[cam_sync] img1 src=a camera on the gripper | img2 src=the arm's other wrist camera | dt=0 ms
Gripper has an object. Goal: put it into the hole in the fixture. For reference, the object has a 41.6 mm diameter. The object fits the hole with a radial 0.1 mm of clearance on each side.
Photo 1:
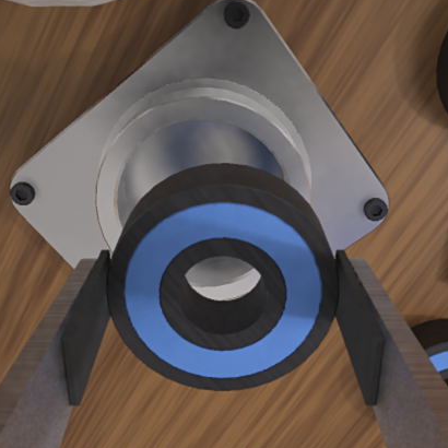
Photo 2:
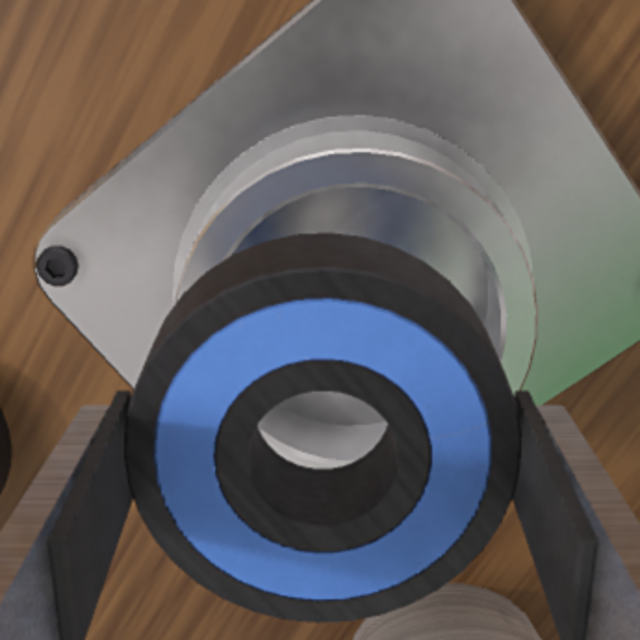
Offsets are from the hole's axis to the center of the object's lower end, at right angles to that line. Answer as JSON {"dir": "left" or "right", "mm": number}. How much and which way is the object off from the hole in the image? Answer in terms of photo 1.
{"dir": "right", "mm": 5}

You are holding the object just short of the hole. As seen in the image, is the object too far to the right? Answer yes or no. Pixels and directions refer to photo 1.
Yes

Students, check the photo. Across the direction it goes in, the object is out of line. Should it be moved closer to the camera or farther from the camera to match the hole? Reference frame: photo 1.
Closer
